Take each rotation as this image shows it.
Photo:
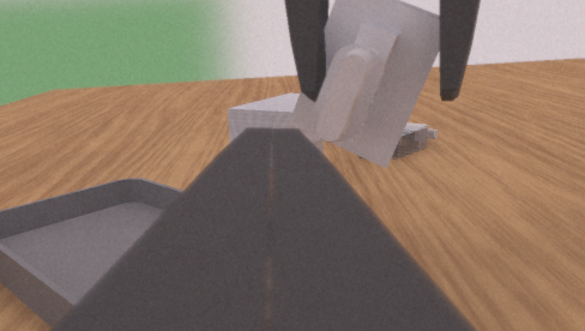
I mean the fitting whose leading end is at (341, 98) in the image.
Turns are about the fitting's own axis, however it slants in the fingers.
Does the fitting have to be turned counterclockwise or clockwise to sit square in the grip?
Counterclockwise
